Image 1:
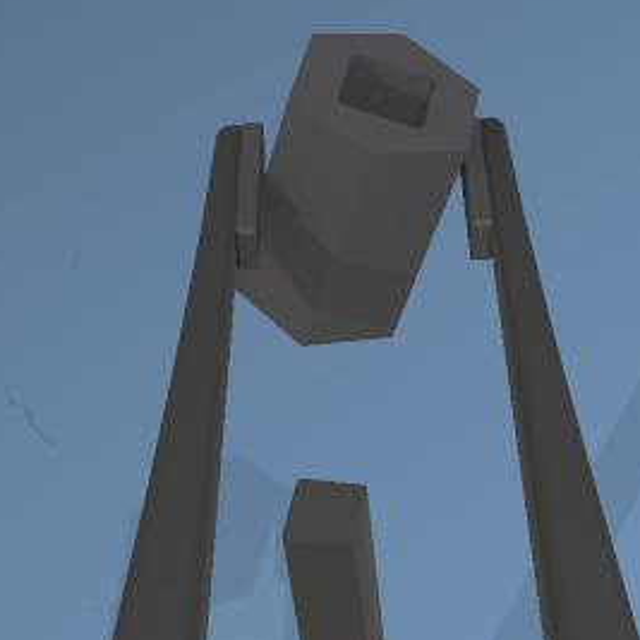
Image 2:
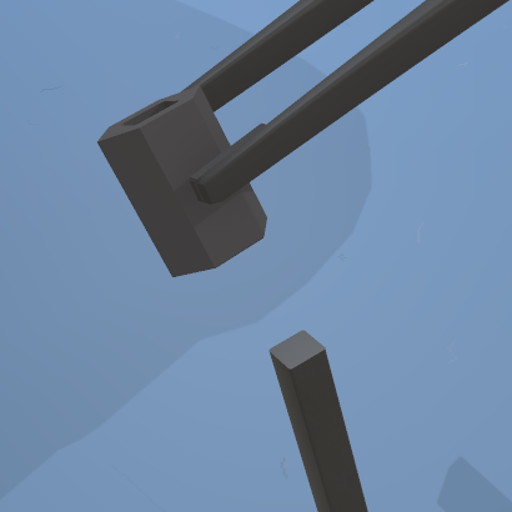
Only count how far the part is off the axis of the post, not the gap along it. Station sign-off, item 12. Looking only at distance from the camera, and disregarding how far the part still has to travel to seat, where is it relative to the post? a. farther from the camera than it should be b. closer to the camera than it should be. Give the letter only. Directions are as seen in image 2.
b
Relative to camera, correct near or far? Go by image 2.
Far
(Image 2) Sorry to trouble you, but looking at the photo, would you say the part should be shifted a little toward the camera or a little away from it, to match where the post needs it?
away
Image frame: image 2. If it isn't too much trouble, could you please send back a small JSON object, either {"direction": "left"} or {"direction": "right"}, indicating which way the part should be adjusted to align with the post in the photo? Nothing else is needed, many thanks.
{"direction": "right"}
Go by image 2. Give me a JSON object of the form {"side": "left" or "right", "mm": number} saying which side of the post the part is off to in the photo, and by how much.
{"side": "left", "mm": 9.0}
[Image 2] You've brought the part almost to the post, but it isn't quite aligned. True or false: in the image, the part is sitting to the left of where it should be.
True
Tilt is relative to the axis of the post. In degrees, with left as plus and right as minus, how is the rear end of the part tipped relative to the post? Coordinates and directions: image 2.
+11°
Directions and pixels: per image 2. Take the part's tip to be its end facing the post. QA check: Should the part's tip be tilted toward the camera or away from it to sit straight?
The tip should be tilted 16° away from the camera.
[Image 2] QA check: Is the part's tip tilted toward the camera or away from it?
The tip is tilted 16° toward the camera.
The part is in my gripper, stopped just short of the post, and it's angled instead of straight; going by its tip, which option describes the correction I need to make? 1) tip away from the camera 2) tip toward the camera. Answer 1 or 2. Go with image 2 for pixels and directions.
1
